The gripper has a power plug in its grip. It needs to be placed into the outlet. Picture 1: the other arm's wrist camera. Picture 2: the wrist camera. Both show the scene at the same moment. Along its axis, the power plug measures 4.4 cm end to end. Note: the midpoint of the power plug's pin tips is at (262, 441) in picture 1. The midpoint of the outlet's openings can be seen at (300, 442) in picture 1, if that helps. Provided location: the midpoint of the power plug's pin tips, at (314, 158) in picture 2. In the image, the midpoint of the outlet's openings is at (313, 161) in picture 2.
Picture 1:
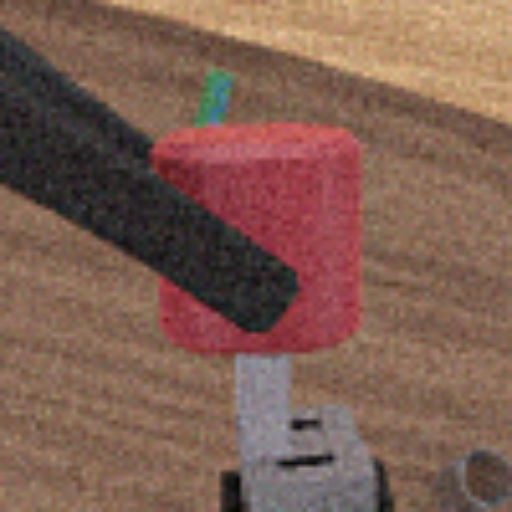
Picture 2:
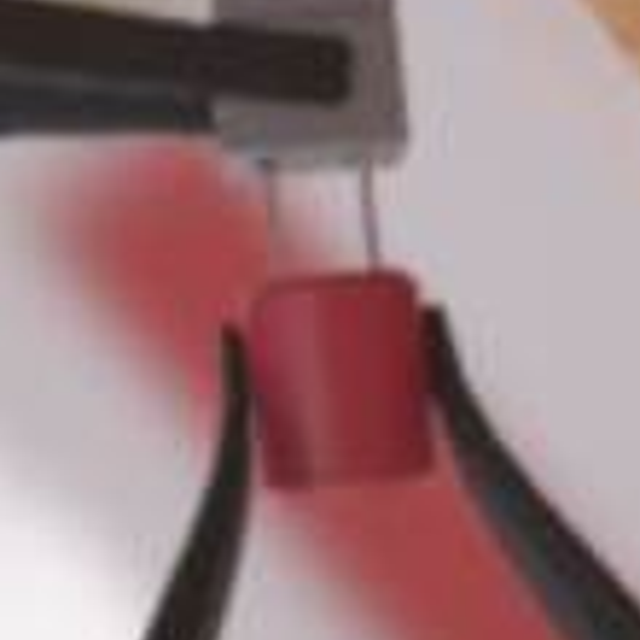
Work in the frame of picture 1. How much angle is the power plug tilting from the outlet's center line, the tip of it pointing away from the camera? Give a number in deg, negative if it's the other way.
-2

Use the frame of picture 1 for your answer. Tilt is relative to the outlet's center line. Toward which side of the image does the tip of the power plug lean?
Left

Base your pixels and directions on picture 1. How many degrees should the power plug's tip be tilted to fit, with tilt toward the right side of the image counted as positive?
3°

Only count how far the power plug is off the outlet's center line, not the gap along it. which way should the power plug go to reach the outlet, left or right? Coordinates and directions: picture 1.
right

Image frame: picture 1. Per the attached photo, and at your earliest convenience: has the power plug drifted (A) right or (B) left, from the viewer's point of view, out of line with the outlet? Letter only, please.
B
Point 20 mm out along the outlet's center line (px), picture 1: (292, 311)
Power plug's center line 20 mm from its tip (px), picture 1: (259, 307)
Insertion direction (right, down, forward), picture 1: [0.05, 0.90, 0.43]
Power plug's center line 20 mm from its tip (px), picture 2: (330, 308)
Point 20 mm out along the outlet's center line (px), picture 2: (325, 306)
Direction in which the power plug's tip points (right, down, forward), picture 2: [-0.11, -0.99, 0.06]
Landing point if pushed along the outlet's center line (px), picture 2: (313, 152)
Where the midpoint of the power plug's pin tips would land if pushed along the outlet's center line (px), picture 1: (263, 446)
